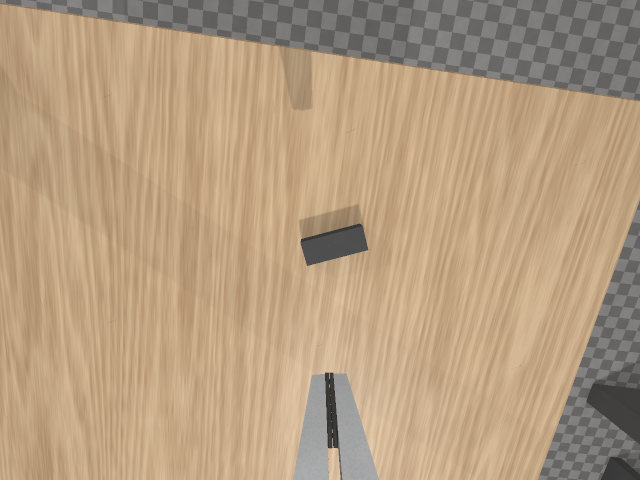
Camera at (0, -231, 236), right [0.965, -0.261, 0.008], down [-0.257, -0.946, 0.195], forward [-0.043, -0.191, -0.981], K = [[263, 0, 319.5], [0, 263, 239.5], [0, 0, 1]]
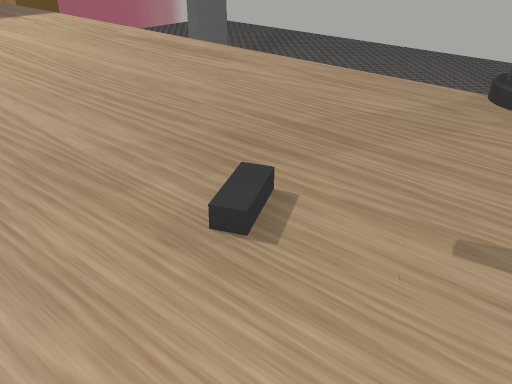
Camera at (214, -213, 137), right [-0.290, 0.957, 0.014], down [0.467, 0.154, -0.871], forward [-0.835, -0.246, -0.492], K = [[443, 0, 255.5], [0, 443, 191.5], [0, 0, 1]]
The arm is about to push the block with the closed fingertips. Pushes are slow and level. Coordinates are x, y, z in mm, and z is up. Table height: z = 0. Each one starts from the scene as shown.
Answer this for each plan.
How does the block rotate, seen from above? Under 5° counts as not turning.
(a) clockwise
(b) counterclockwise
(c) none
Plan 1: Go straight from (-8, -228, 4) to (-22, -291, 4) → b
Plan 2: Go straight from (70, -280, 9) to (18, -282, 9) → c
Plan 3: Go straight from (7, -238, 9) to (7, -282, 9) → a
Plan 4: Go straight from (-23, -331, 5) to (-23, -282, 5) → a
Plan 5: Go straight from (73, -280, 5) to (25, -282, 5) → c
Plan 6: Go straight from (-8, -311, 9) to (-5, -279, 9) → a
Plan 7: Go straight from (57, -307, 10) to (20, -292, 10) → c
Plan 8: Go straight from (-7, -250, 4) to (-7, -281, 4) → b
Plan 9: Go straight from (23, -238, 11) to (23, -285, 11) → a
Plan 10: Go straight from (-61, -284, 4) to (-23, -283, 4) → c
